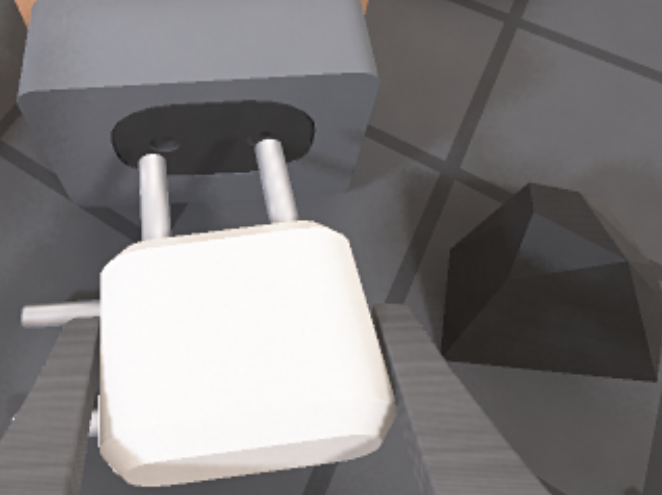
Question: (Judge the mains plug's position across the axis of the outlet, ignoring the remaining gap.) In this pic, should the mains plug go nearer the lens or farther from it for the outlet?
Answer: Farther

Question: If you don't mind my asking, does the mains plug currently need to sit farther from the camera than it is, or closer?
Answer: farther

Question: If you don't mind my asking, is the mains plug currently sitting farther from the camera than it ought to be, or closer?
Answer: closer

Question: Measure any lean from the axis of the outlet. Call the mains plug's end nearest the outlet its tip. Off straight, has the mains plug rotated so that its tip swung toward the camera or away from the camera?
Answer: Away from the camera

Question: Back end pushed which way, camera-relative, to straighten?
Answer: Away from the camera.

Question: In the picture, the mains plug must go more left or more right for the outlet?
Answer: More right

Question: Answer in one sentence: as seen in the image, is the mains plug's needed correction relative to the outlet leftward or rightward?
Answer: Its needed correction is rightward.

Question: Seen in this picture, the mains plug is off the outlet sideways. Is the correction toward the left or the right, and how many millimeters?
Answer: Toward the right, 0.7 mm

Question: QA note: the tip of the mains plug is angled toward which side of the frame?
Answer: Left
